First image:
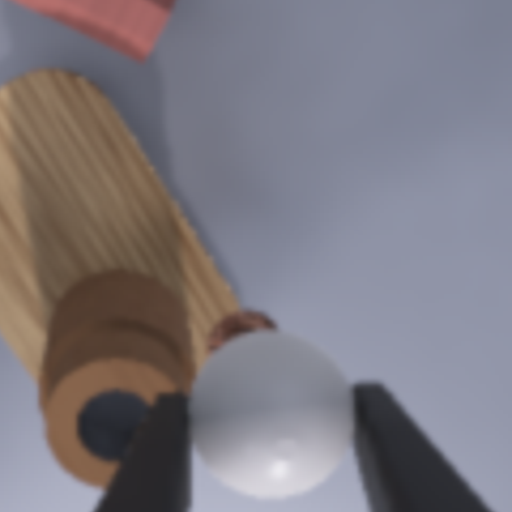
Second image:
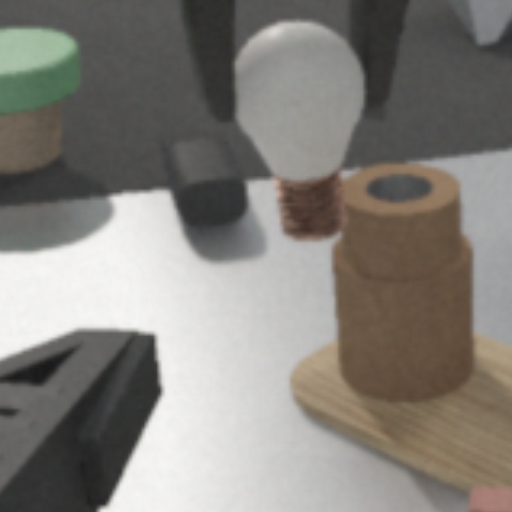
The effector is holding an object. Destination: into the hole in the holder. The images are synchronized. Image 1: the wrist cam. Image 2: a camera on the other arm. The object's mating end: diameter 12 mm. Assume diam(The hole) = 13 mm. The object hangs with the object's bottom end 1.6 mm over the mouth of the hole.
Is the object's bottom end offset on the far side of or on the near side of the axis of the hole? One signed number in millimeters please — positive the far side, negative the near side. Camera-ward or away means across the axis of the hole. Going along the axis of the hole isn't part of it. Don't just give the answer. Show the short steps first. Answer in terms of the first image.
The first image: leading end at (244, 344), hole at (117, 426)
The second image: leading end at (314, 227), hole at (399, 187)
Let g be the gap along the axis, d the offset away from the first image's camera, and s the offset to the right in the first image
s ≈ 20.8 mm
In the first image it looks -13.1 mm out along the axis: 0.42 g + 0.9 d - 0.12 s = -13.1
In the second image it looks -6.5 mm out along the axis: 0.91 g + 0.39 d - 0.15 s = -6.5
Solving: g = 1.7 mm, d = -12.6 mm
Answer: -12.6
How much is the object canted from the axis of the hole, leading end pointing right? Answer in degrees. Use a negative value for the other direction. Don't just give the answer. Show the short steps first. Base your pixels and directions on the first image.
Leading end at (244, 344)
30 mm back along its center line: (276, 426)
If it were straight, that would be at (263, 427)
The difference has a component of 13.0 px right
At about 7.66 px/mm, that's 13.0 / 7.66 = 1.7 mm
Its back end leans asin(1.7 / 30) = 3° that way, so its leading end points left
Answer: -3
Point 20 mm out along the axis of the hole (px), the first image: (115, 485)
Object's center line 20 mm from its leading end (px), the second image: (301, 121)
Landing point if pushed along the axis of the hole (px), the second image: (314, 235)
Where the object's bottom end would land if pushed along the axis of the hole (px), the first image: (243, 341)
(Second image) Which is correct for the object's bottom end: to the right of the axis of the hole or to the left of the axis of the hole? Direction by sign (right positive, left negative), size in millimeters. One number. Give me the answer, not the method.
-15.7
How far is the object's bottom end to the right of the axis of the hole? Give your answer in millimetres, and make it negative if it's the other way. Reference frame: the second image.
-15.7
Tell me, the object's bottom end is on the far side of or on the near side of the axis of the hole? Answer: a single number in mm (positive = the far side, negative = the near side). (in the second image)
-18.7
